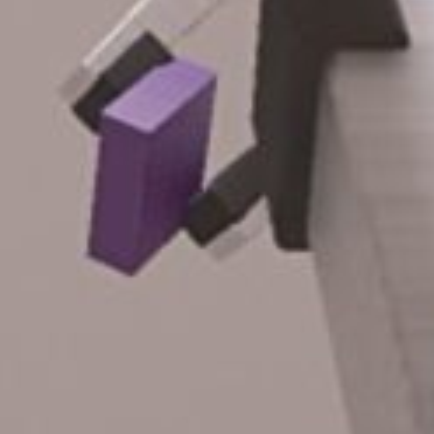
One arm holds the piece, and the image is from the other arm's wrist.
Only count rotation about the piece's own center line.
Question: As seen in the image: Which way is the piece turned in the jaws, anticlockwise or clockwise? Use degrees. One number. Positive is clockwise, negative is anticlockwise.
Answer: -32
